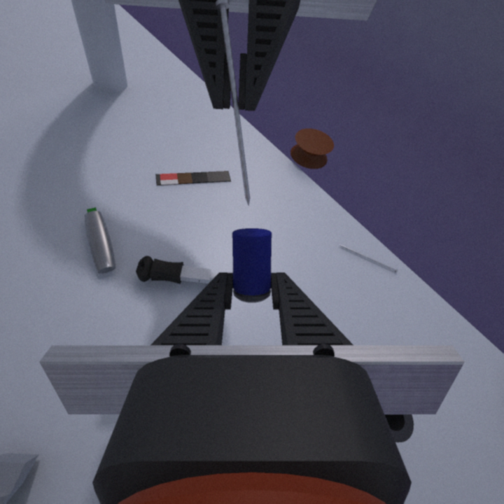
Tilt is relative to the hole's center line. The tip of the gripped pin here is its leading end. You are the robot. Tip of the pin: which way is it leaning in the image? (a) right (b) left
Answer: a
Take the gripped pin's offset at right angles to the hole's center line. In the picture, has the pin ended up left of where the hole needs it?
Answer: Yes
